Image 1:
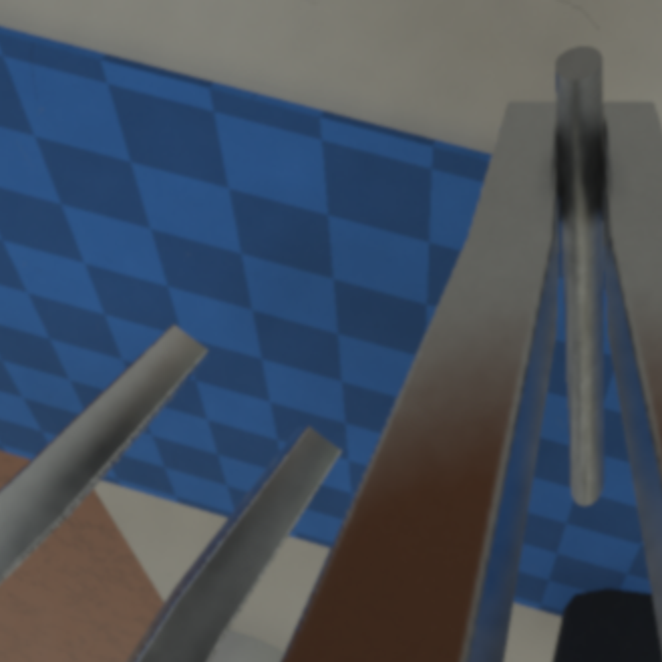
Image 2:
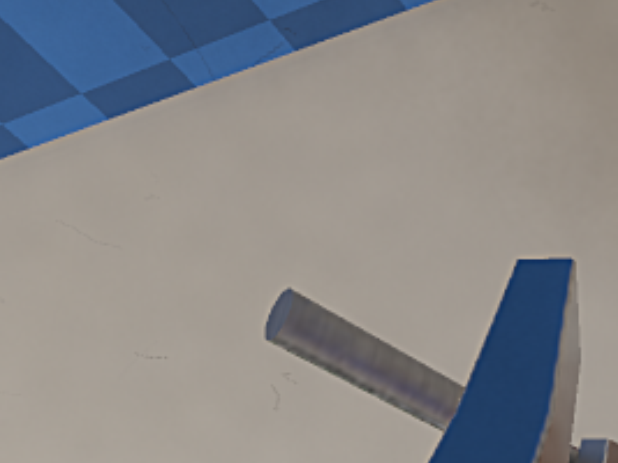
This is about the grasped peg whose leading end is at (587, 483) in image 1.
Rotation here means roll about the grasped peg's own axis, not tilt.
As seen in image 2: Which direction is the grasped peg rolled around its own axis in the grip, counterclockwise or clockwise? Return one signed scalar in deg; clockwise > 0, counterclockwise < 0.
-13
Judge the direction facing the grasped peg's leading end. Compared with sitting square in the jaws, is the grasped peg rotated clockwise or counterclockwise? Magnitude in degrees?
Counterclockwise, 13°
